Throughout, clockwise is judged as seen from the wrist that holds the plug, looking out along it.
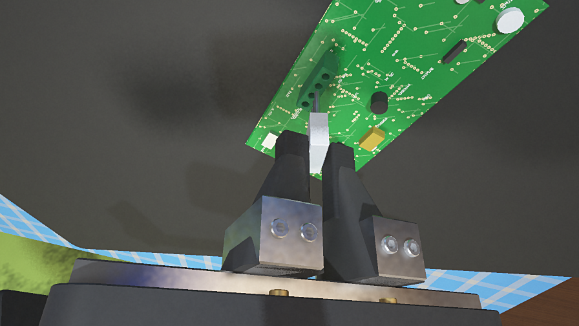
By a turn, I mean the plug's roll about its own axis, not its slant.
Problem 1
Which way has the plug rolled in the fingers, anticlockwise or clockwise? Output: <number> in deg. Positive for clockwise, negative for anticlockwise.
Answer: -22
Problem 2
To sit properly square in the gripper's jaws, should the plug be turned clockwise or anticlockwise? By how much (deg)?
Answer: 22° clockwise
